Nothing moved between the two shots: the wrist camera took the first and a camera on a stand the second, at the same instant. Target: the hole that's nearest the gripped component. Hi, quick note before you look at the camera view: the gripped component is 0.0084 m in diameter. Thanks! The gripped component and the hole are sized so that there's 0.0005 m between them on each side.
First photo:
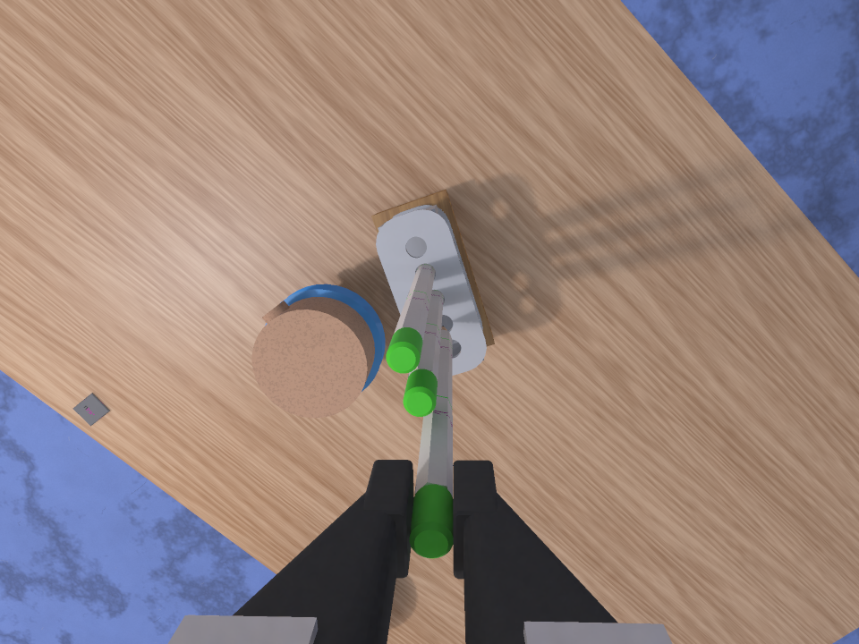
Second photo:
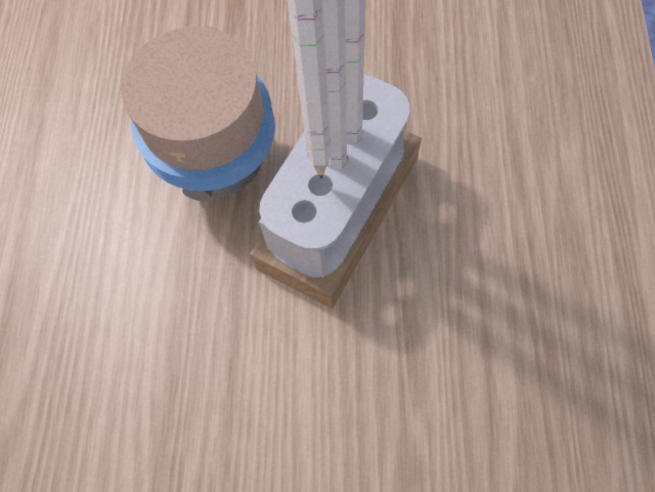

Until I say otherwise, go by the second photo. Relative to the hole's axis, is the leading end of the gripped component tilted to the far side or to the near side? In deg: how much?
0°
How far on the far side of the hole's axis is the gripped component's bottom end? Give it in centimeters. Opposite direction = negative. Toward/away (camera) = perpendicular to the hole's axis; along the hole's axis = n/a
0.03
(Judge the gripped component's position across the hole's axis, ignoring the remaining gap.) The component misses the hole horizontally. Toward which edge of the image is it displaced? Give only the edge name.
right
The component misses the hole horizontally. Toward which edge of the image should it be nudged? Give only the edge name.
left
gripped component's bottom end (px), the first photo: (443, 326)
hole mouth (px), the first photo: (442, 324)
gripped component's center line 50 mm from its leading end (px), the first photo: (440, 367)
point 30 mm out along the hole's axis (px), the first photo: (441, 346)
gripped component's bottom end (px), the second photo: (321, 177)
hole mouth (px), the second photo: (320, 184)
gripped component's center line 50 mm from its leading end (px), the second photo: (314, 102)
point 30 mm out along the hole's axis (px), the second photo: (316, 145)
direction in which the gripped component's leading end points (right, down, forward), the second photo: [0.03, 0.36, 0.93]
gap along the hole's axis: 0.55 cm
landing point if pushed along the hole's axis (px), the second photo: (322, 184)
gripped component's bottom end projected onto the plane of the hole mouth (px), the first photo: (443, 323)
